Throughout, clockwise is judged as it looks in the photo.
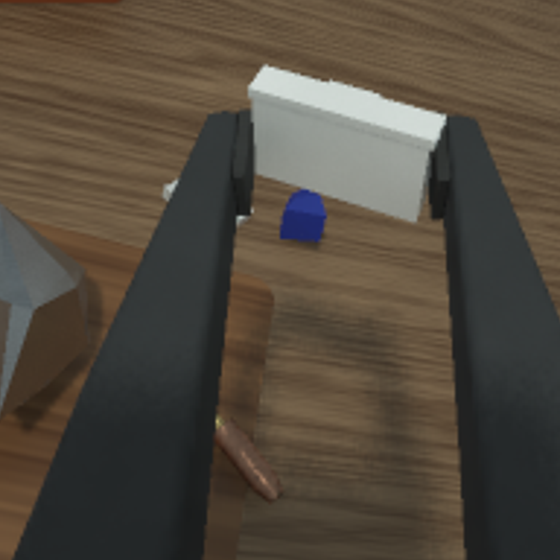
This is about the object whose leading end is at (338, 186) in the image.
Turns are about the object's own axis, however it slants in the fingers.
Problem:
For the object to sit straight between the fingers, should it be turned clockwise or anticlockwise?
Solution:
Anticlockwise
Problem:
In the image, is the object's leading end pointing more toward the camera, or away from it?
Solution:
Away
